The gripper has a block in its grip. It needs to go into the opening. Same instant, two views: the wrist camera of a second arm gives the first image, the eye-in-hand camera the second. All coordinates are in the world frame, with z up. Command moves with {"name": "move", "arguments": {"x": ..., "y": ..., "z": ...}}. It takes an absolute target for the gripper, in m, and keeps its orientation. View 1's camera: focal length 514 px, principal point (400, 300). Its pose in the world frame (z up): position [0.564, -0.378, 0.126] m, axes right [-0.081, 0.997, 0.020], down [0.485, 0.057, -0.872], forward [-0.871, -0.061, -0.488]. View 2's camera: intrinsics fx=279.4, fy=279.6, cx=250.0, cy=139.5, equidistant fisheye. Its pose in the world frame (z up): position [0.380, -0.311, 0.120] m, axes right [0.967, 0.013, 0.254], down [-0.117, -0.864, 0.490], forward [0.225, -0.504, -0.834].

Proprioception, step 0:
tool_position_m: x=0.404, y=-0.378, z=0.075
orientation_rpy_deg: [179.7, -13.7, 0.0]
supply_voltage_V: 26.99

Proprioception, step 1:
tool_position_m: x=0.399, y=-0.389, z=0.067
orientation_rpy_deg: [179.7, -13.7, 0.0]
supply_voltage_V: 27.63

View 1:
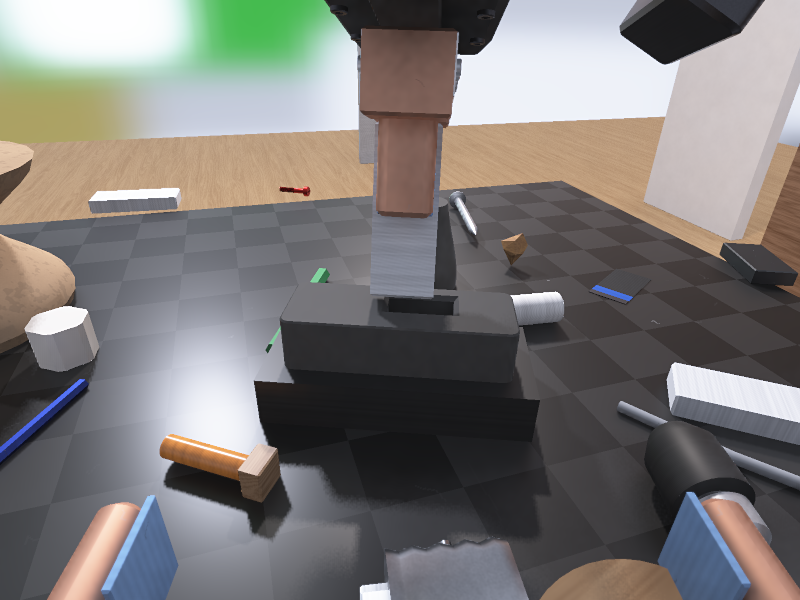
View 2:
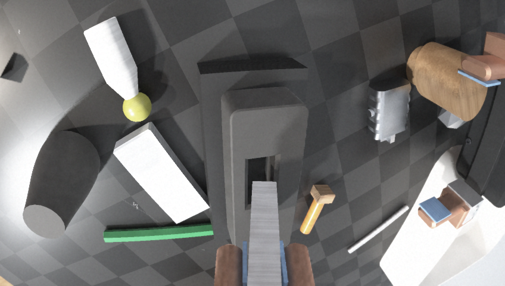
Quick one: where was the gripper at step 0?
x=0.404, y=-0.378, z=0.075
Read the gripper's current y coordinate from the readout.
-0.389 m
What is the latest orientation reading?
[179.7, -13.7, 0.0]
